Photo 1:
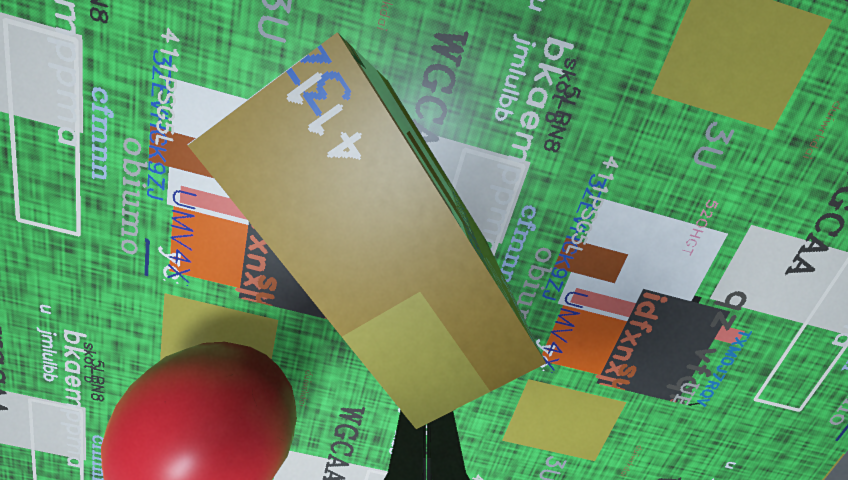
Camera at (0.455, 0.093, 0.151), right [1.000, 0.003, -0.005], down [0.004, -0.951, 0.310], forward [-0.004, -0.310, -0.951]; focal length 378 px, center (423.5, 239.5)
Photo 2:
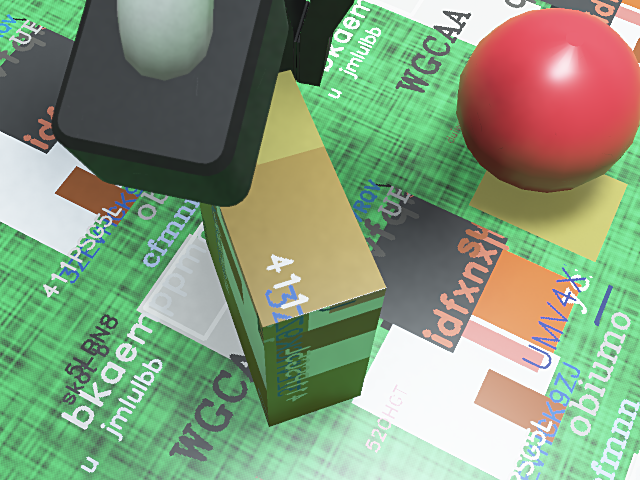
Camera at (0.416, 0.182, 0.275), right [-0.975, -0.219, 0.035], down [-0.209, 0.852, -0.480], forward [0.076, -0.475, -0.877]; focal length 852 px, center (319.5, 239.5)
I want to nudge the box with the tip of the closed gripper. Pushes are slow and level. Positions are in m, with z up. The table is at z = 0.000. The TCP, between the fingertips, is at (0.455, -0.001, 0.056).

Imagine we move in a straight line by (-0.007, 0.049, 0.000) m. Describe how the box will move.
It slides along with almost no turn.

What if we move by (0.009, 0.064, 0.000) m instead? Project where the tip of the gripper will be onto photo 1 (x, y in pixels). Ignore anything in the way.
(462, 235)

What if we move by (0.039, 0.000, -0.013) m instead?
(539, 400)

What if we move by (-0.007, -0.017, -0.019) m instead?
(408, 424)

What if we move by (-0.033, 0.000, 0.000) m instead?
(323, 426)

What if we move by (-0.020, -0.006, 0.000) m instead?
(363, 442)
